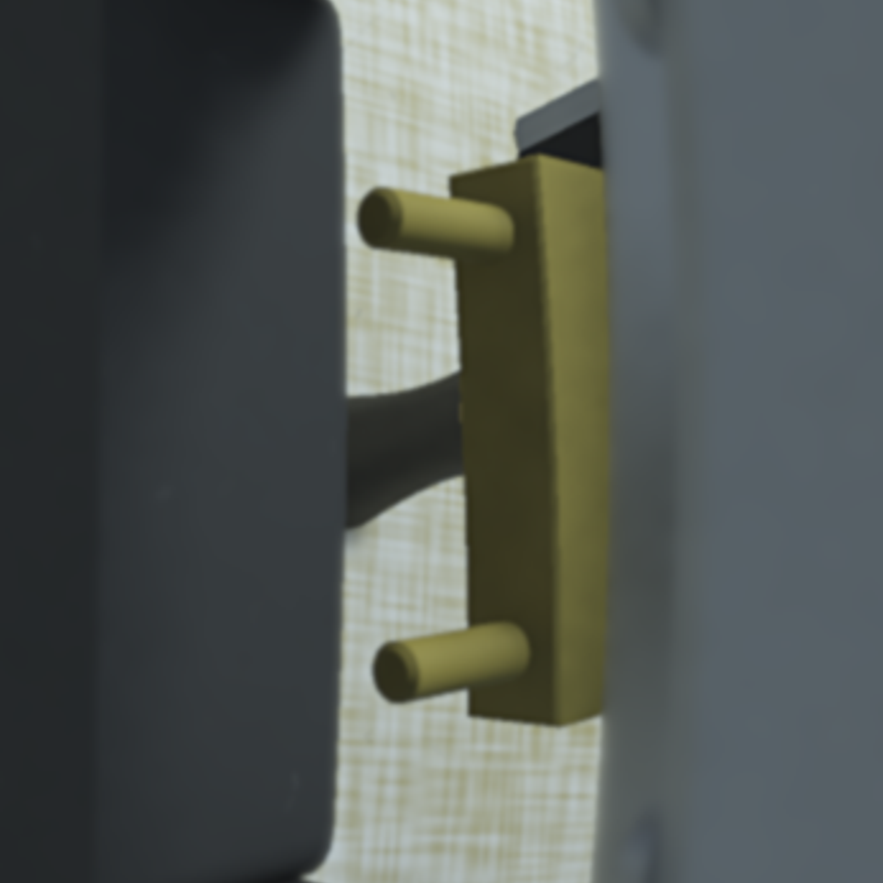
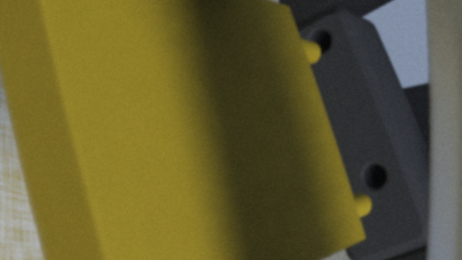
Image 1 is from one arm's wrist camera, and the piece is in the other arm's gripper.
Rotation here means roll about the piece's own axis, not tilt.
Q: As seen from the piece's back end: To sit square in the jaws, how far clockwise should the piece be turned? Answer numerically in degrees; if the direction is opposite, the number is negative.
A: 19

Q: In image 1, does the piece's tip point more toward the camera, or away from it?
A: toward
